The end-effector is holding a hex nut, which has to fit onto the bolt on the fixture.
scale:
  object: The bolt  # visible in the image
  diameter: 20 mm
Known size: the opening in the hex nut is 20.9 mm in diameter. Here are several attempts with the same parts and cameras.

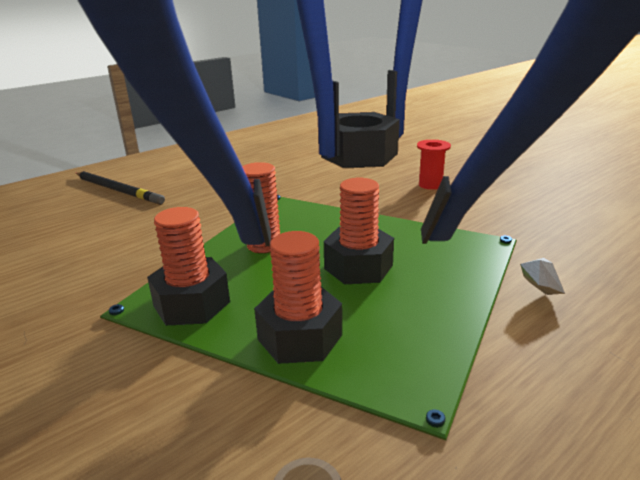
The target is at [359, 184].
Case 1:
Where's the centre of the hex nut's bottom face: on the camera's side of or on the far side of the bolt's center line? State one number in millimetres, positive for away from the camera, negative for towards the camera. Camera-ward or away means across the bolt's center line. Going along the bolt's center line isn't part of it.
0
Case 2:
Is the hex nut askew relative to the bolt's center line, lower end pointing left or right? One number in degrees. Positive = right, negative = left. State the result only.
0
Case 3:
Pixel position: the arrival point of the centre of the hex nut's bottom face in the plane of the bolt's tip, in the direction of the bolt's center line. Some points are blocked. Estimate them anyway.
[359, 184]

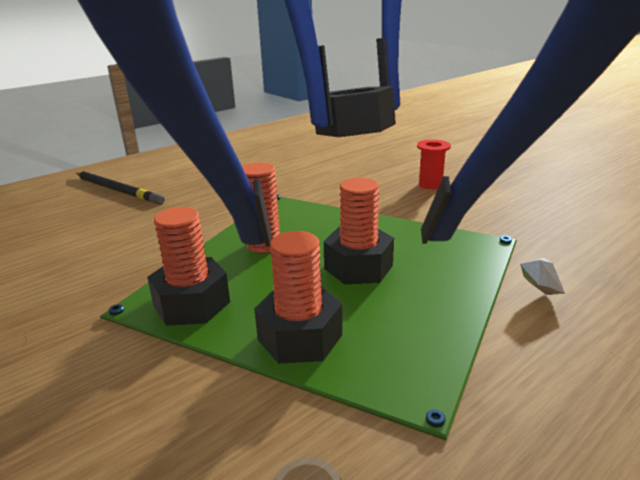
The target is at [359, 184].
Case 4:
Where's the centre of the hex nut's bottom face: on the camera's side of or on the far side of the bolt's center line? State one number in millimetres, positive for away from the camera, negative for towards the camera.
-3
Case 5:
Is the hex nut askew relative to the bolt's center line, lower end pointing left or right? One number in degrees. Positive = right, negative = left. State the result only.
6
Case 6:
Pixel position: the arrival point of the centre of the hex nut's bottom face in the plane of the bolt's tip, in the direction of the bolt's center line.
[355, 186]

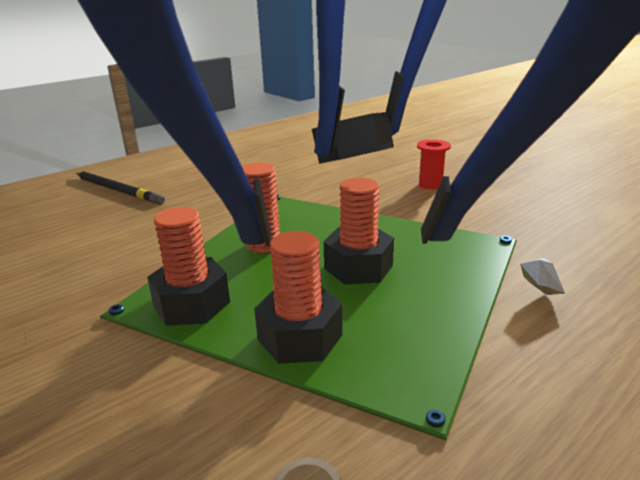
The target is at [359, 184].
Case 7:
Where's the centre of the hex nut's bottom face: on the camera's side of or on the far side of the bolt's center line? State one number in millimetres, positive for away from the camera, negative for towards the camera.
2
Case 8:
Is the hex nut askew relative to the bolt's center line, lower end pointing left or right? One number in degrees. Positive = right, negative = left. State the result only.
12
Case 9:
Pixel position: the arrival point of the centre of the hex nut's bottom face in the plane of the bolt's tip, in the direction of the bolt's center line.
[356, 183]

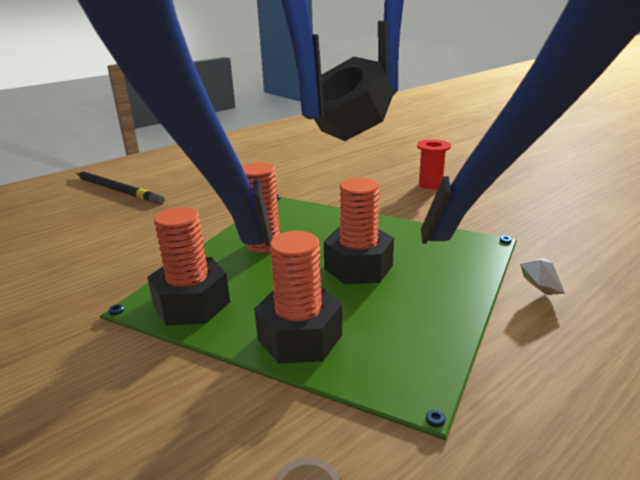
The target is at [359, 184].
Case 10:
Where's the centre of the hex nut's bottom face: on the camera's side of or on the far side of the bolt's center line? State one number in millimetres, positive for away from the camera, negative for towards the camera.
-3
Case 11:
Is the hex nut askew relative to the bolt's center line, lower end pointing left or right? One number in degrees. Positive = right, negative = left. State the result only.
25
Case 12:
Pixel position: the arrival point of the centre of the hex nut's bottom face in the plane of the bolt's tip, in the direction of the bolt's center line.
[357, 186]

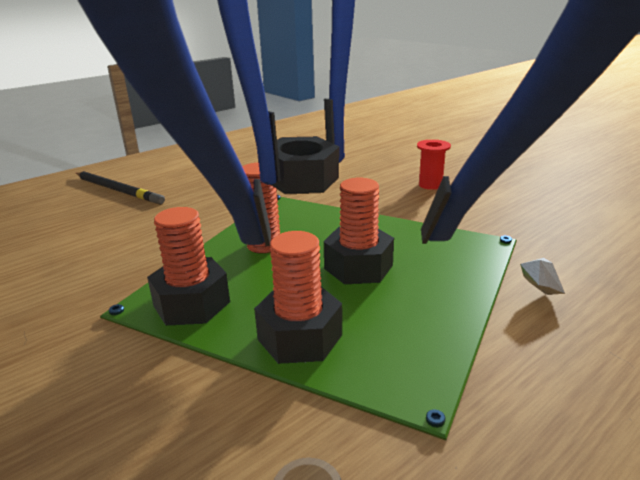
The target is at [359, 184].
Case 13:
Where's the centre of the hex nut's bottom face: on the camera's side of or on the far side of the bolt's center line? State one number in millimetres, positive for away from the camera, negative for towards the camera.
4
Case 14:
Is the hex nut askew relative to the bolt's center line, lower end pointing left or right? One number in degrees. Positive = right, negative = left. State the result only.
-2
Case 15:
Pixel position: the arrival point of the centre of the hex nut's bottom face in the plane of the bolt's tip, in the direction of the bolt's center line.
[301, 182]

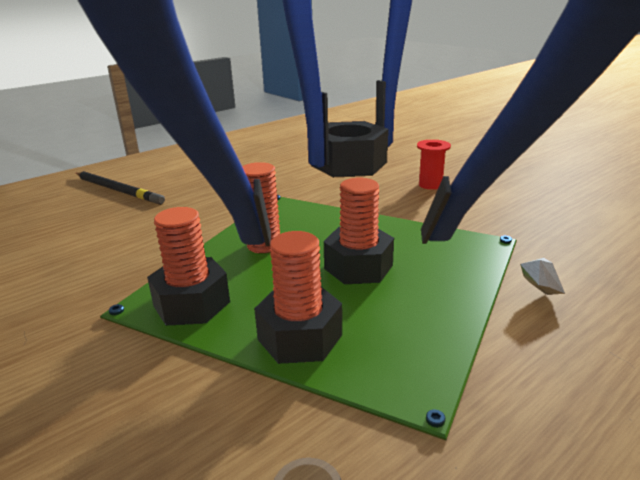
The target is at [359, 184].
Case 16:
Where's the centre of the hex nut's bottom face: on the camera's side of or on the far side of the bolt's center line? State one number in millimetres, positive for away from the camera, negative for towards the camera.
1
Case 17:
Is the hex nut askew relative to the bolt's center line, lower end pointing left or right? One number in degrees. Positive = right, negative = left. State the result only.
0
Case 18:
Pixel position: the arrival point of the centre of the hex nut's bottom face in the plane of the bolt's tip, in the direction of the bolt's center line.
[349, 183]
